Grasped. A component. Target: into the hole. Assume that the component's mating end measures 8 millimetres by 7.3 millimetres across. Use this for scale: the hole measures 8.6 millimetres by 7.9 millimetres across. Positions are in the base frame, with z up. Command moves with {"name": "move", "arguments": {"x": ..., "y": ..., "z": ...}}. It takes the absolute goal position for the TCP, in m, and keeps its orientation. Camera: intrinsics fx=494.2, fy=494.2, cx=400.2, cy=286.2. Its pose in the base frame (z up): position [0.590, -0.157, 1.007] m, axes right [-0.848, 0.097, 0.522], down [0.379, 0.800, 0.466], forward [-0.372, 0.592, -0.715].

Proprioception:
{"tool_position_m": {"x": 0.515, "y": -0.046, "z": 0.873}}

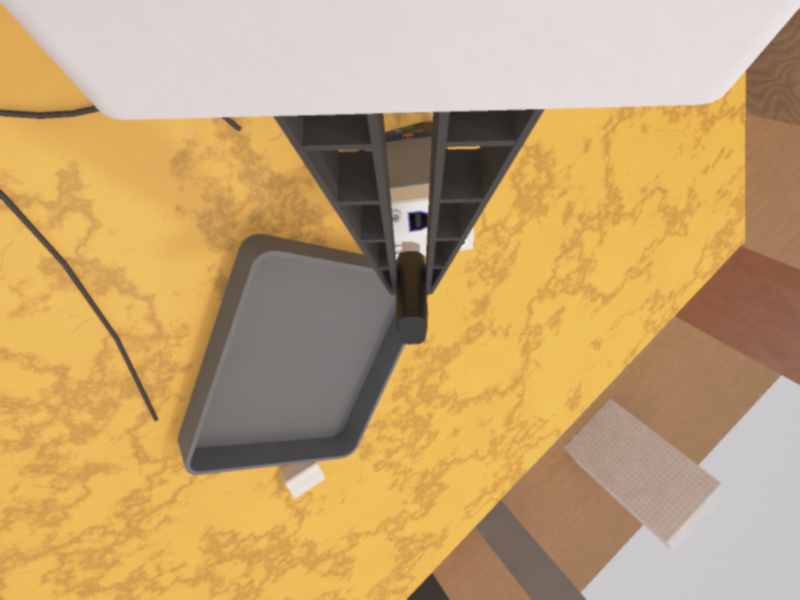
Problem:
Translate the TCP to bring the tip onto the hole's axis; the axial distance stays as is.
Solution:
{"name": "move", "arguments": {"x": 0.510, "y": -0.052, "z": 0.875}}
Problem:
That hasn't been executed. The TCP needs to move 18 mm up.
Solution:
{"name": "move", "arguments": {"x": 0.515, "y": -0.046, "z": 0.891}}
